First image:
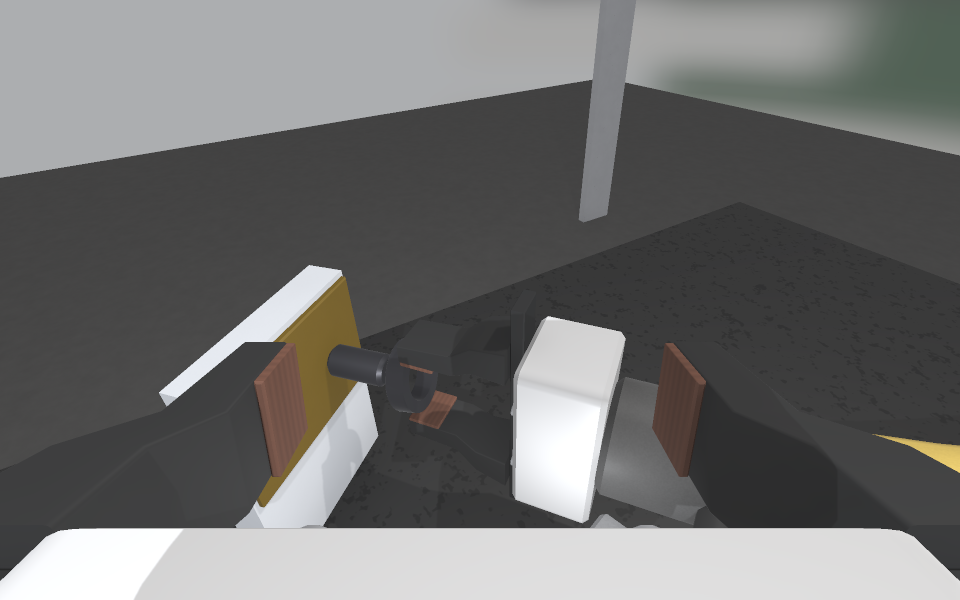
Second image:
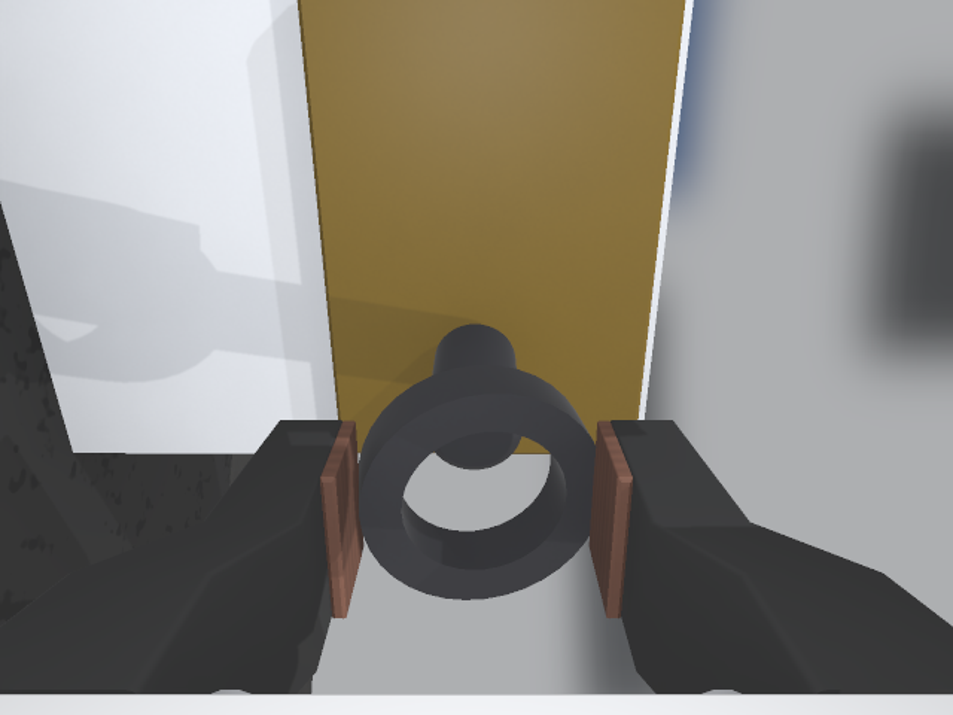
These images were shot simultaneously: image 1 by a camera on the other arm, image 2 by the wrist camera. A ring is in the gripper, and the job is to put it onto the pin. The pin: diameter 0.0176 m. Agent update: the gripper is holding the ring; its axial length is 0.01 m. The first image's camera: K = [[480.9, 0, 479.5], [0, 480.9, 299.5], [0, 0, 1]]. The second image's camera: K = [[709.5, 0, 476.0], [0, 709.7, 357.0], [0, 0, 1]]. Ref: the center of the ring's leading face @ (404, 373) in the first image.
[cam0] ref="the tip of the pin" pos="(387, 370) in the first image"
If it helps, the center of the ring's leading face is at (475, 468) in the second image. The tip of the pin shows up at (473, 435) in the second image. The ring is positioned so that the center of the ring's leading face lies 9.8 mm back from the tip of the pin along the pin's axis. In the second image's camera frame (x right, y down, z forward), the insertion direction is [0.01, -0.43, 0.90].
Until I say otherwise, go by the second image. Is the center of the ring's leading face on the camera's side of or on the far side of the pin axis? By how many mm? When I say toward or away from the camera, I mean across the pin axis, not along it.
0.3 mm to the far side
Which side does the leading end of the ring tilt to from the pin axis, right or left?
left
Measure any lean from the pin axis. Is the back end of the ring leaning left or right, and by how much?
Right, 10°
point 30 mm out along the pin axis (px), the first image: (440, 382)
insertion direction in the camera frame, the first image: [-0.95, -0.16, 0.27]
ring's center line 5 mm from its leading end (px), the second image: (480, 486)
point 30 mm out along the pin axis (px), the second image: (471, 548)
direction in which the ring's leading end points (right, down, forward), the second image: [-0.16, -0.42, 0.89]
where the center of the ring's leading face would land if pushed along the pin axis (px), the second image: (475, 436)
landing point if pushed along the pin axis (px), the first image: (387, 370)
